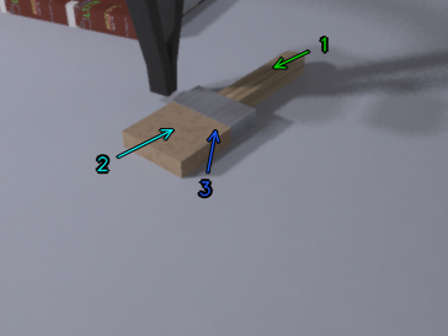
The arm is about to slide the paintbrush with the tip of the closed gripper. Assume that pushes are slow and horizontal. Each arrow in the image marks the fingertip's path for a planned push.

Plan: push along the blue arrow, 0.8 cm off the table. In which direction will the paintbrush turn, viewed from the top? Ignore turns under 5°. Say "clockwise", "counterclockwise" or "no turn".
clockwise
